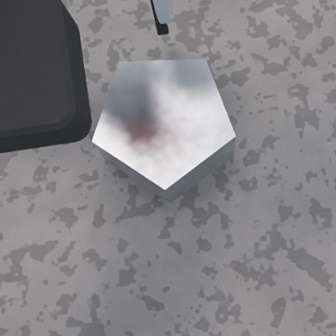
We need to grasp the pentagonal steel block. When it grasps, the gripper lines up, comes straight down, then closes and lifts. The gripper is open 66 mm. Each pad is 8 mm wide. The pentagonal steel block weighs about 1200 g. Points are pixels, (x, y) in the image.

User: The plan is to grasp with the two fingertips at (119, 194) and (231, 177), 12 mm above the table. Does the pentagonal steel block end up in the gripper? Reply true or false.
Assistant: false
